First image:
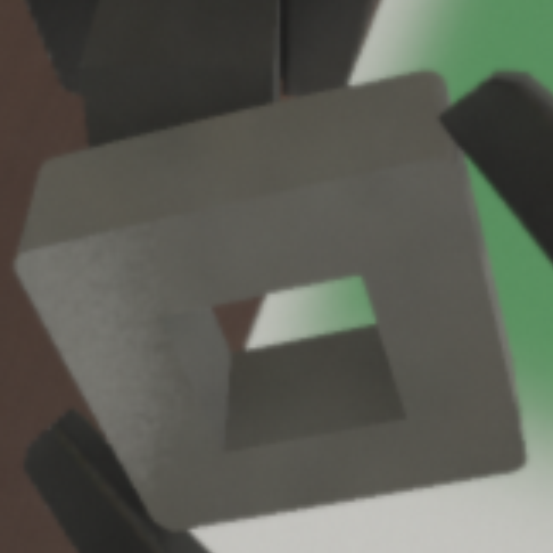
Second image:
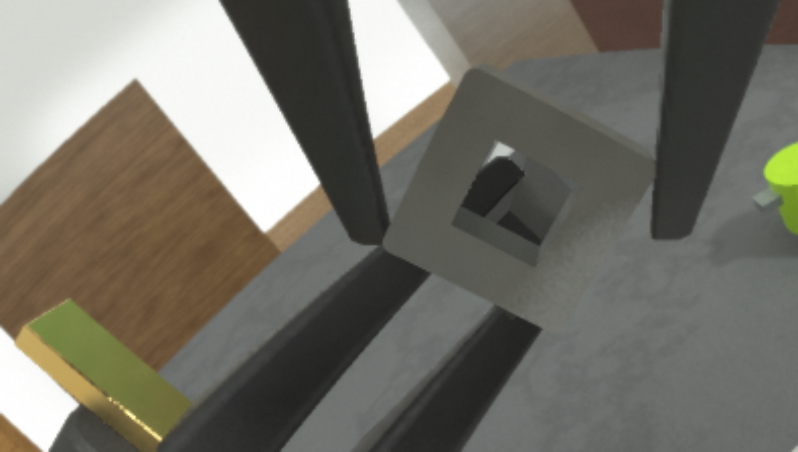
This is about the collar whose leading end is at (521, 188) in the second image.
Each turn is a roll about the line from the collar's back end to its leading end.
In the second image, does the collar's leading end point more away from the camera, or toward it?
away

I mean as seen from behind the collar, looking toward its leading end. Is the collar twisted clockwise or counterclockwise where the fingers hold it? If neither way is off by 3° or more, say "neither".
clockwise

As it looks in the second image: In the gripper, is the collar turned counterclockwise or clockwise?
clockwise

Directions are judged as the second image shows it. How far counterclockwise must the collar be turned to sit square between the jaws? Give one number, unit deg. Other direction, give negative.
+30
